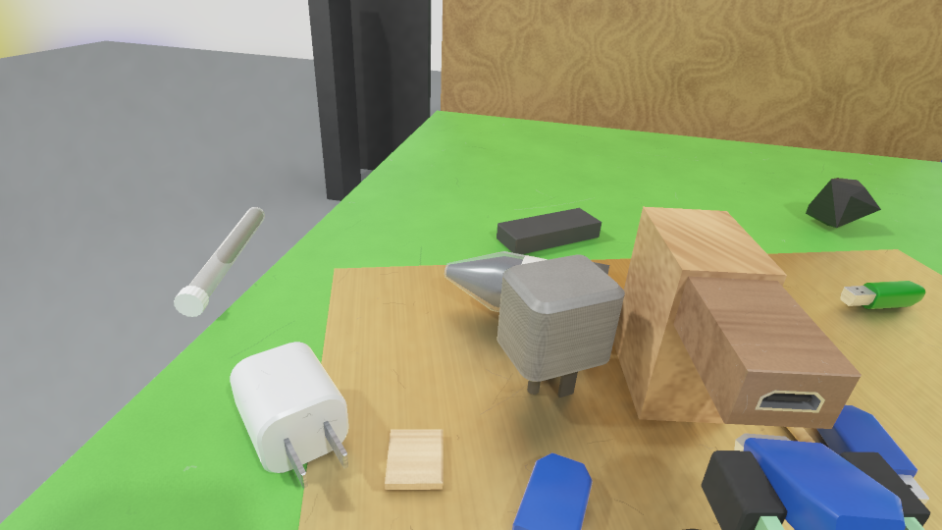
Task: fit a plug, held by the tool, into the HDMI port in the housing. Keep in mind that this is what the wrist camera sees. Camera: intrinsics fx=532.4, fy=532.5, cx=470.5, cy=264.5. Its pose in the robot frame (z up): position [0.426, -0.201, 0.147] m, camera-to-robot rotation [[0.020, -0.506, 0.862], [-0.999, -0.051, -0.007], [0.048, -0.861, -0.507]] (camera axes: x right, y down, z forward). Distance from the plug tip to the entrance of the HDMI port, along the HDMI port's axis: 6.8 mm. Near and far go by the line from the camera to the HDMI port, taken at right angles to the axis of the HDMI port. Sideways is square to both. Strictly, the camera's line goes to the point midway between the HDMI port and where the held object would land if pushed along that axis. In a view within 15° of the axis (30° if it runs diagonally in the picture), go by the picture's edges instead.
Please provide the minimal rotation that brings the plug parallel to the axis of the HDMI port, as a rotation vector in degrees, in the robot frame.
[0, -26, 4]
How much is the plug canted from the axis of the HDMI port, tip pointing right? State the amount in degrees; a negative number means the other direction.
-13
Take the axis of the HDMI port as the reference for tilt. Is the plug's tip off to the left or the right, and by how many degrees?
The left, 13°
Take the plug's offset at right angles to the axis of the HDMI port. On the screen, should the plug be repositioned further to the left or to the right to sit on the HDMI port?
It should be repositioned further to the right.
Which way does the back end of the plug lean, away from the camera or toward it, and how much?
Toward the camera, 23 degrees.
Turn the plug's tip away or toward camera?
toward
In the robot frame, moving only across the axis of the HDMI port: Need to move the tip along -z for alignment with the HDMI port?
No
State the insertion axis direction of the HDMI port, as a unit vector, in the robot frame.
[1.00, 0.00, 0.00]
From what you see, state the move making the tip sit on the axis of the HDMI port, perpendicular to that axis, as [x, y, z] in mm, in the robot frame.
[0.0, -7.5, 8.0]
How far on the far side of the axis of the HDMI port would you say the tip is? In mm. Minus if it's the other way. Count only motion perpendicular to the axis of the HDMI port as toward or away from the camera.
1.4
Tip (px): (763, 443)
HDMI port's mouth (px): (791, 401)
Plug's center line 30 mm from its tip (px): (838, 507)
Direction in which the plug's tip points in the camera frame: [0.07, -0.08, 0.99]
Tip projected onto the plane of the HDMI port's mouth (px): (751, 422)
